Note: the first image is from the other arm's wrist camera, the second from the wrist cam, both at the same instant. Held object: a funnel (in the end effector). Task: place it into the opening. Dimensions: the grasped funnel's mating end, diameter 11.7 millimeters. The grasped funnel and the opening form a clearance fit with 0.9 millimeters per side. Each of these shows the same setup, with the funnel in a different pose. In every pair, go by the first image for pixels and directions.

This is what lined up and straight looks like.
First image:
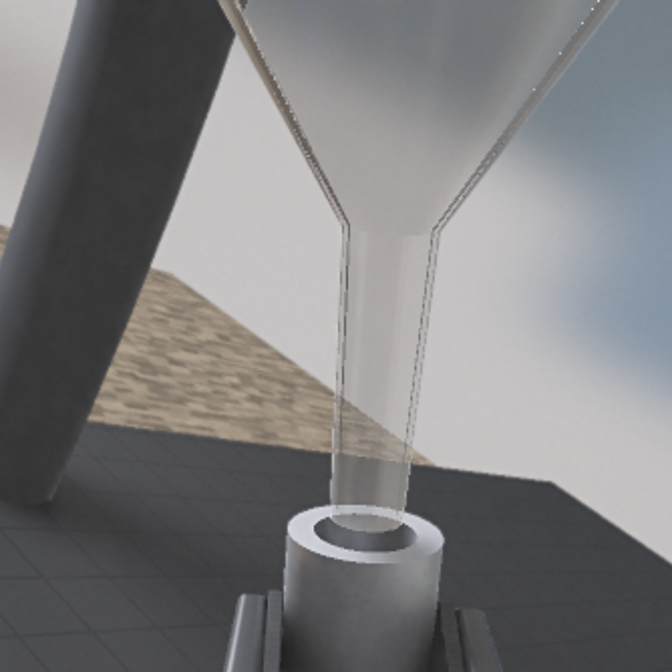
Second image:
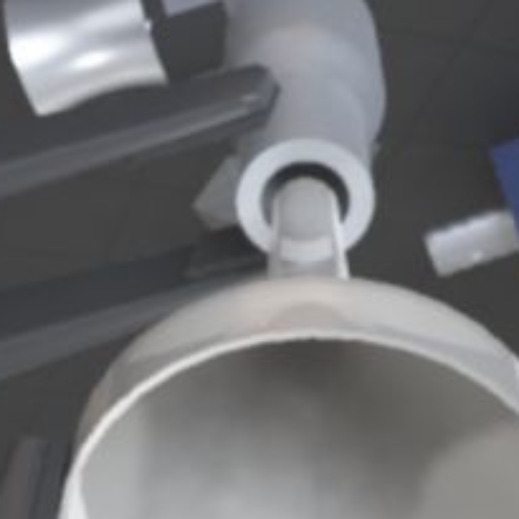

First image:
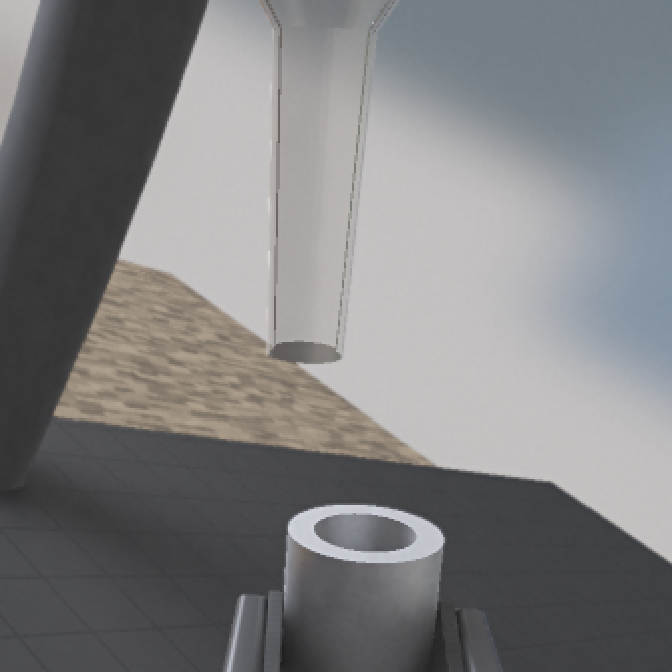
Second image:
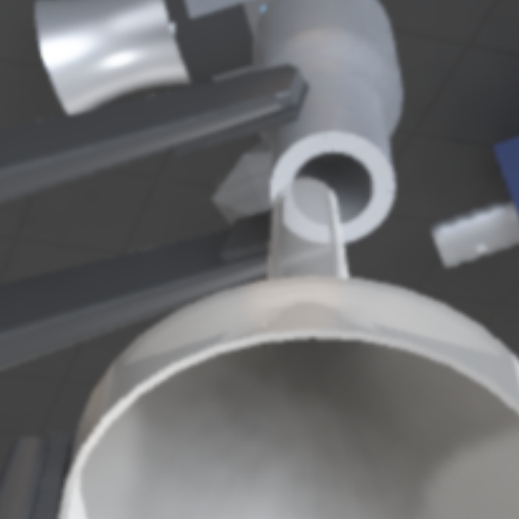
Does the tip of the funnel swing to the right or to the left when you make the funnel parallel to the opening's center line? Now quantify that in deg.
0 deg
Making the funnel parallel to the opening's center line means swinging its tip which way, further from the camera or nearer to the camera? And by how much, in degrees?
0 deg

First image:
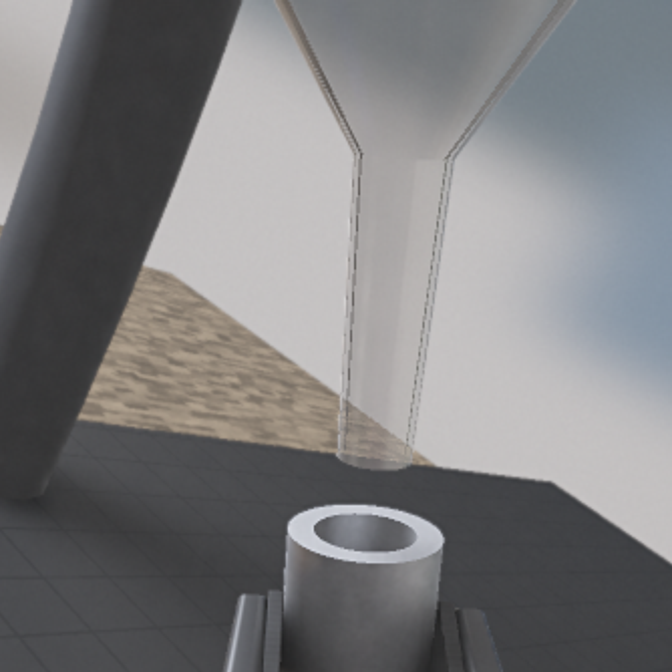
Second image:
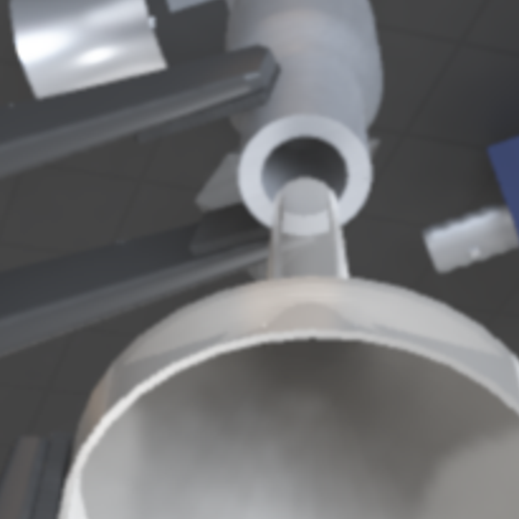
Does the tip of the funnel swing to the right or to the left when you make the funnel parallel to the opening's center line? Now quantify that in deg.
right, 1 deg
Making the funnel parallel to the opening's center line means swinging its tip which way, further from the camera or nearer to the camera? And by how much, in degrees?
0 deg

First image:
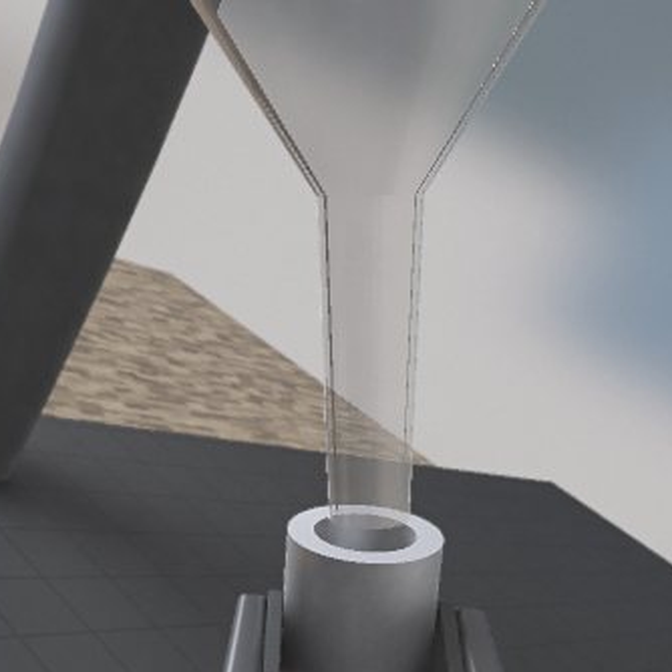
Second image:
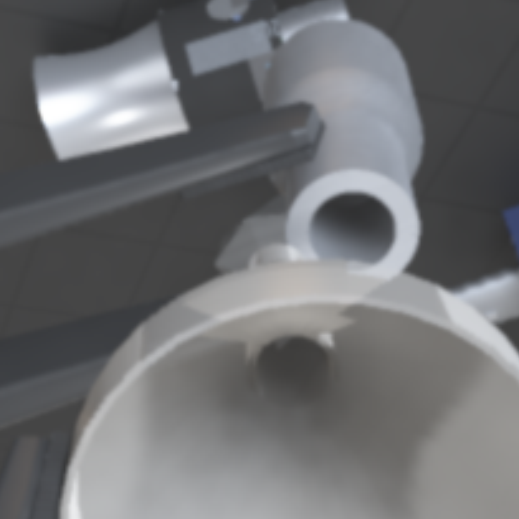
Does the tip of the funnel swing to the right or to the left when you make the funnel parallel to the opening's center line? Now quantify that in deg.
left, 4 deg
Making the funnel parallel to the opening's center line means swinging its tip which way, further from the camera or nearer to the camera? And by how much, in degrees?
further, 5 deg

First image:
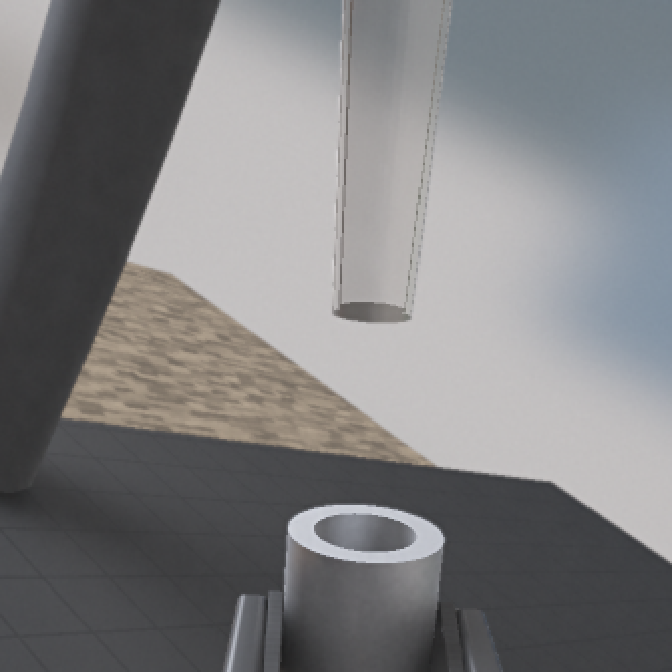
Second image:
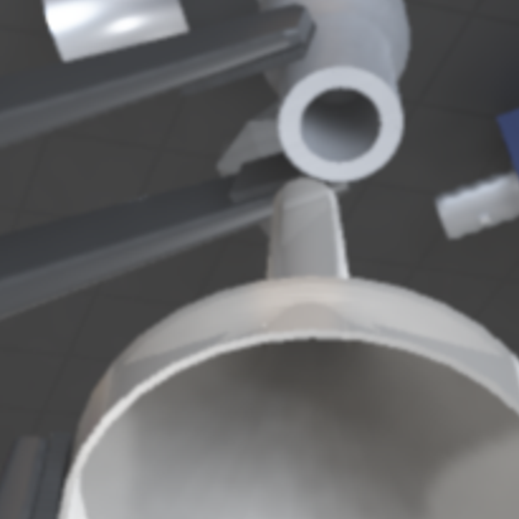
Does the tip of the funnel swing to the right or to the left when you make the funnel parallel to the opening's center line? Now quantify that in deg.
0 deg
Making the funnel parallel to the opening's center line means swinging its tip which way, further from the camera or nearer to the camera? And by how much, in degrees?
0 deg
